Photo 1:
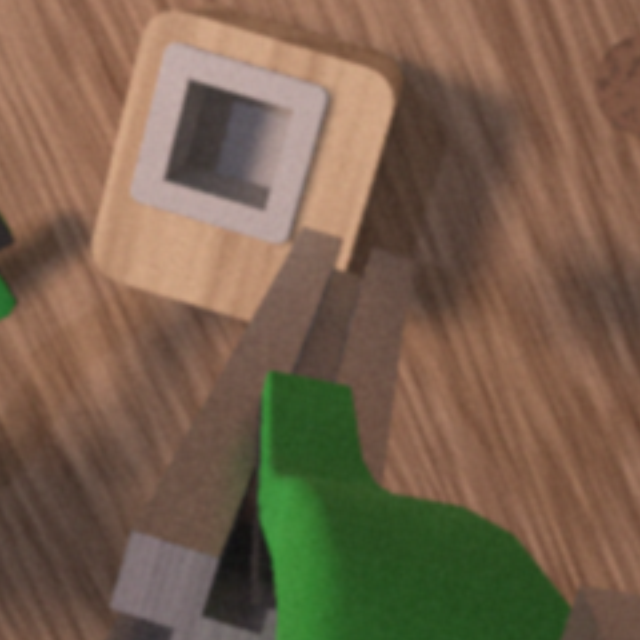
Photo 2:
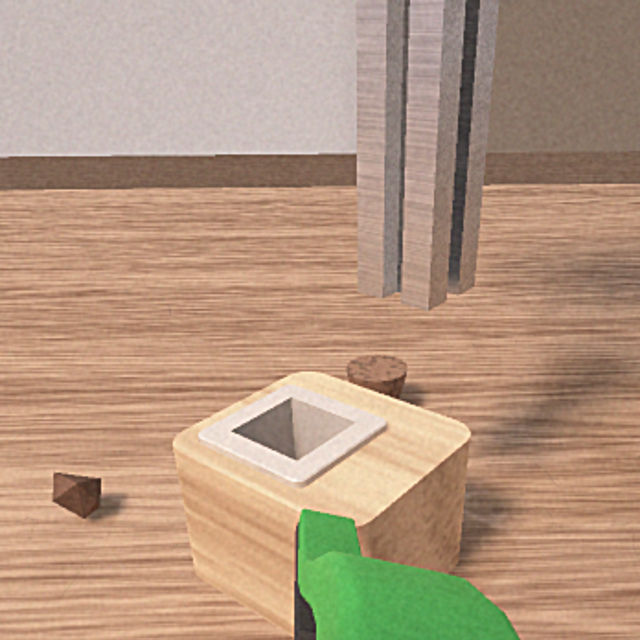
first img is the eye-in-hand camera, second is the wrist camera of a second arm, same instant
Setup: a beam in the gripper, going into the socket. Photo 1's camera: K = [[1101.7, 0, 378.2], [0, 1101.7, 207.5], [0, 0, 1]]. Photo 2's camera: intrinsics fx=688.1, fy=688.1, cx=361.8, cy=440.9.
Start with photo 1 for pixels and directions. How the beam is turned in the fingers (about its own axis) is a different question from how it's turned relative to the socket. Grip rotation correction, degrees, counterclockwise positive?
+2.8°

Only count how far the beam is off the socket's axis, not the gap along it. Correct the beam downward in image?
No

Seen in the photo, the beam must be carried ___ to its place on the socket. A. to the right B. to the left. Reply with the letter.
B

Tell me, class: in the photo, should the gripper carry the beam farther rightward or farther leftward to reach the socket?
It should carry it farther leftward.
